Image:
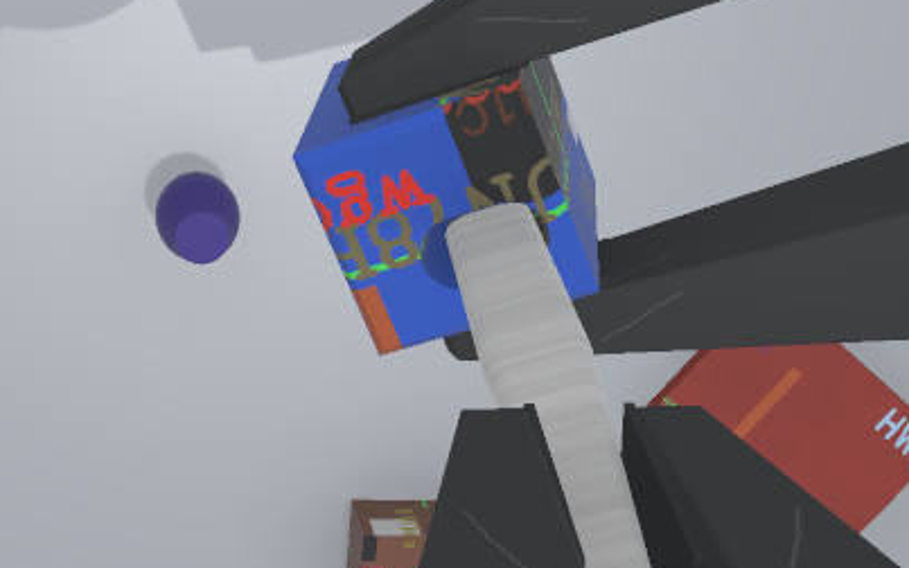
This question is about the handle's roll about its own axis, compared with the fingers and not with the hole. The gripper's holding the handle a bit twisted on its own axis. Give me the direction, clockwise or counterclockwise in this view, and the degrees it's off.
Counterclockwise, 17°
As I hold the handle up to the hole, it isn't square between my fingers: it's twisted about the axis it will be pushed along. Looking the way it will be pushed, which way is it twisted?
Counterclockwise
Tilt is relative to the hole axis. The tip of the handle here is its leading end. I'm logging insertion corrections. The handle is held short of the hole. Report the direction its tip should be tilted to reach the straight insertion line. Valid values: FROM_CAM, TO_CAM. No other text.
TO_CAM
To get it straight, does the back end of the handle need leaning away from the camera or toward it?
Away from the camera
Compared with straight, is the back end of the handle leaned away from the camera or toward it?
Toward the camera
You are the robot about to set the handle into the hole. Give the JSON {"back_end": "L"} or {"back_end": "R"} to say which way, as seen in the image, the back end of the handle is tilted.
{"back_end": "R"}
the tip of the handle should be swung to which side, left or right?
right
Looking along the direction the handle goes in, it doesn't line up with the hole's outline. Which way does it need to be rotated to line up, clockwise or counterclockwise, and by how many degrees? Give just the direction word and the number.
counterclockwise 5
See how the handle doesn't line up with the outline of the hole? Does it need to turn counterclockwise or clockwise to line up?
counterclockwise
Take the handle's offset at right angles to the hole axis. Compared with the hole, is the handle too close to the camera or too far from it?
Too close
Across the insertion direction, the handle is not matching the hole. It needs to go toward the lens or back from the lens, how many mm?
Back from the lens, 5.3 mm.
